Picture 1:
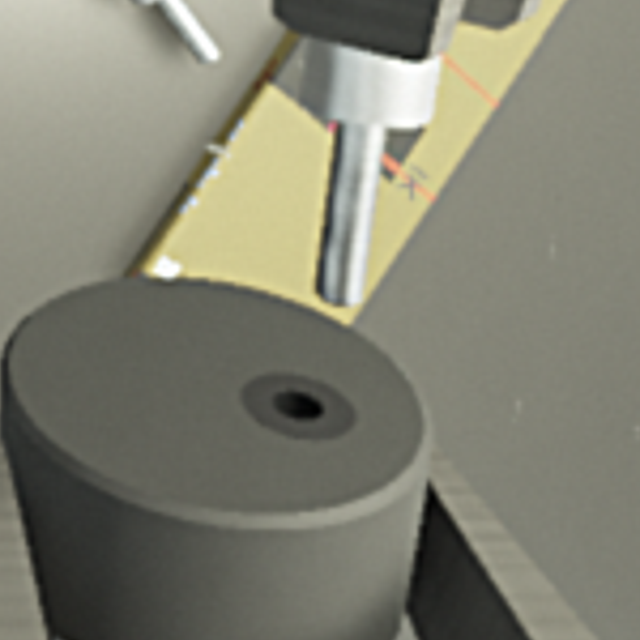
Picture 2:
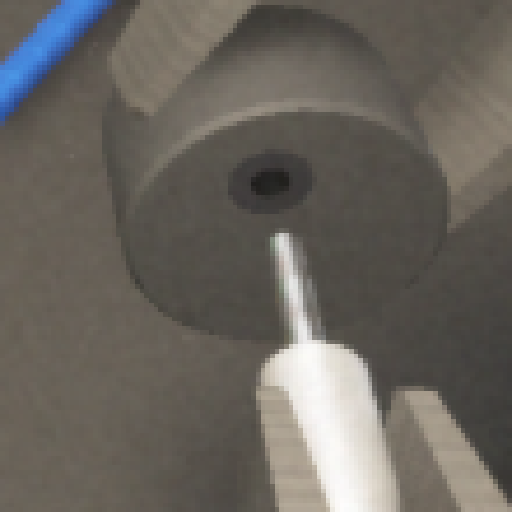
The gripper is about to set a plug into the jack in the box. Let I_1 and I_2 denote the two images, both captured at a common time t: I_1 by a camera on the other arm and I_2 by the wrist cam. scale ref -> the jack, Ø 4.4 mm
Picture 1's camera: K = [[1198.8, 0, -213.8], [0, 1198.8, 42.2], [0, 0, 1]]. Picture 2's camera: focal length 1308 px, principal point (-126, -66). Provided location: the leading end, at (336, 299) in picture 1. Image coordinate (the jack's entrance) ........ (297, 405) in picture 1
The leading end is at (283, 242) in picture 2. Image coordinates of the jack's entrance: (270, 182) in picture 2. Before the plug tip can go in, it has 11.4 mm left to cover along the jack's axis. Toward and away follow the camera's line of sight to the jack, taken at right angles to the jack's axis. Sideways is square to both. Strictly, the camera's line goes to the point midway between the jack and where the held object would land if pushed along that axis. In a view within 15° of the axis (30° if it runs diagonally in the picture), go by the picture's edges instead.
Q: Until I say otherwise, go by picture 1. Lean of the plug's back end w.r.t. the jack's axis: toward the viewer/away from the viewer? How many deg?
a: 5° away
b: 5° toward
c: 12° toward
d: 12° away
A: a
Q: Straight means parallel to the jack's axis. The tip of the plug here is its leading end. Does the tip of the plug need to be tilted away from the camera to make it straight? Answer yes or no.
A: yes
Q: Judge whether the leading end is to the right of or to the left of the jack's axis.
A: right
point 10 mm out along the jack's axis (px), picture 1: (309, 311)
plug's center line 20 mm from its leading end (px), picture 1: (366, 83)
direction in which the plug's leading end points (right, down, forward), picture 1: [0.00, 0.96, 0.27]
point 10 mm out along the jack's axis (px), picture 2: (292, 243)
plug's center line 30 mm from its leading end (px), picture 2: (337, 488)
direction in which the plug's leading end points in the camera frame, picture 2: [0.10, -0.54, 0.84]
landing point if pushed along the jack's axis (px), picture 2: (259, 173)
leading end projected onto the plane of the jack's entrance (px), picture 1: (322, 407)
